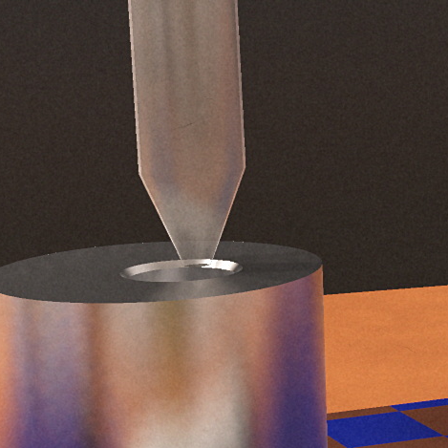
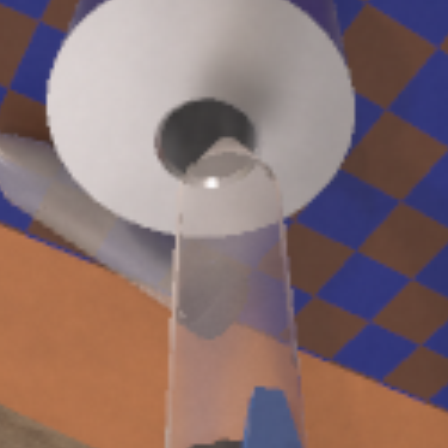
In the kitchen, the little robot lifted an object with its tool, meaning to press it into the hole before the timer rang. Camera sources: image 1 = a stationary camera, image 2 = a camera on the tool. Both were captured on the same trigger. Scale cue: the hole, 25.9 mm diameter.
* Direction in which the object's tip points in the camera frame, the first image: [0.08, 0.98, 0.16]
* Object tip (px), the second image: (227, 147)
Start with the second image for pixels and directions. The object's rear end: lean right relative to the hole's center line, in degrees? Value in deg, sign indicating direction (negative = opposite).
1.8
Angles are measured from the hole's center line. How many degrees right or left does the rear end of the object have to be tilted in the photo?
1.8° left.
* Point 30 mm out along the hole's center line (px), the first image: (175, 144)
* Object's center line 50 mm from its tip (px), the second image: (231, 267)
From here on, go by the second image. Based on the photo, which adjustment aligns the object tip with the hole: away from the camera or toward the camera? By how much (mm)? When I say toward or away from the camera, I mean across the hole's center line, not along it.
Toward, 0.4 mm
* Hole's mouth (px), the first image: (181, 270)
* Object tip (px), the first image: (197, 265)
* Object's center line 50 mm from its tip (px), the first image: (185, 55)
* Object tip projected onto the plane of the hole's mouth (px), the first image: (197, 266)
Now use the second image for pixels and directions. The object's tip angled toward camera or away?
away
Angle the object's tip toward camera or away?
toward
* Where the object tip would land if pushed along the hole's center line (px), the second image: (227, 146)
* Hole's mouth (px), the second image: (208, 144)
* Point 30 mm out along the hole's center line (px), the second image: (203, 214)
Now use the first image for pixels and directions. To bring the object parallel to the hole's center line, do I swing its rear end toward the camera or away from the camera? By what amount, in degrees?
Toward, 3.2 degrees
